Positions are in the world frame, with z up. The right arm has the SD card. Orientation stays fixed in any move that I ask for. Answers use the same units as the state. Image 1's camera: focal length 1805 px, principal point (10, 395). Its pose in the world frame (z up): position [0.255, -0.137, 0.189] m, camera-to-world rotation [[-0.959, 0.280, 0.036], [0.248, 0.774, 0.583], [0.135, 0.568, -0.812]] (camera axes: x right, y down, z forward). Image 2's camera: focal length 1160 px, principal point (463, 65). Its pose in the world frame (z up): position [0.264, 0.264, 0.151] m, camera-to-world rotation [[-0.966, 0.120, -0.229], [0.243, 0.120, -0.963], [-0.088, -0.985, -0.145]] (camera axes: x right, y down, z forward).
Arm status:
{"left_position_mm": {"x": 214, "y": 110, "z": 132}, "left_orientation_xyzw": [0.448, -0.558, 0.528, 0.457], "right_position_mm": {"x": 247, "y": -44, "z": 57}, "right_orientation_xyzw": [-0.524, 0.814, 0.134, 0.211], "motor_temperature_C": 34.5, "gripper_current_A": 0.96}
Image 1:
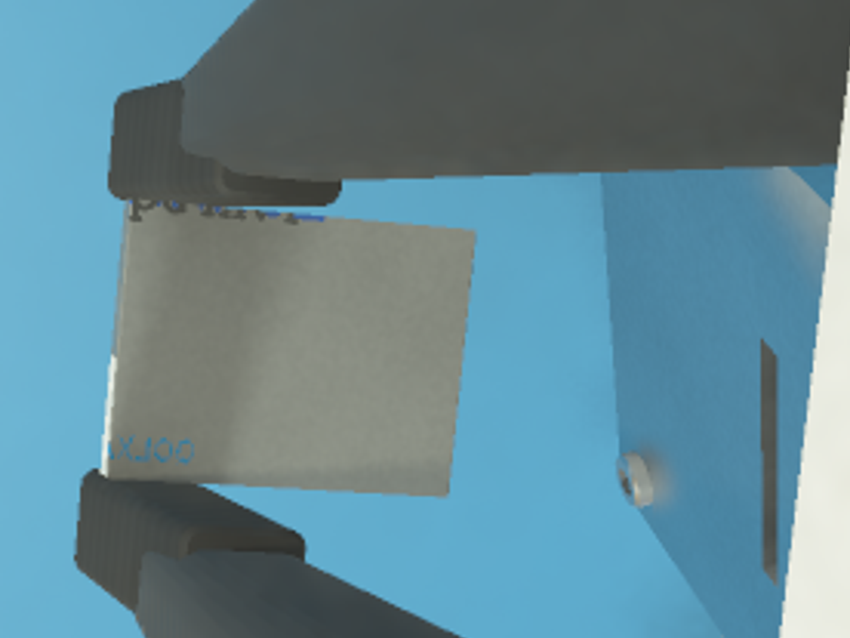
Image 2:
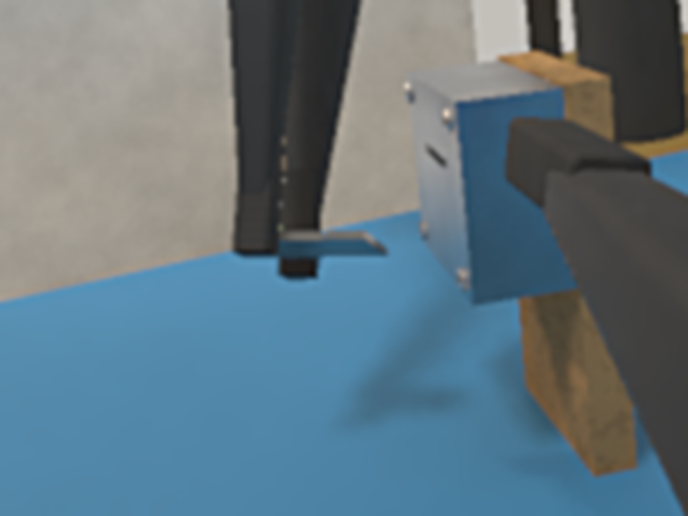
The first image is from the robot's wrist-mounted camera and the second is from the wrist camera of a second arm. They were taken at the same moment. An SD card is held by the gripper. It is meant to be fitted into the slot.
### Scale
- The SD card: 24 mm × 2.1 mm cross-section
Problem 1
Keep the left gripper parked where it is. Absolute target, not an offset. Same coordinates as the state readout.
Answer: {"x": 214, "y": 110, "z": 132}
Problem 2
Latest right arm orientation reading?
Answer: [-0.524, 0.814, 0.134, 0.211]
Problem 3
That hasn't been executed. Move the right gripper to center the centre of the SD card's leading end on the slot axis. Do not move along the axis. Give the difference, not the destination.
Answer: {"x": 0, "y": 2, "z": 22}
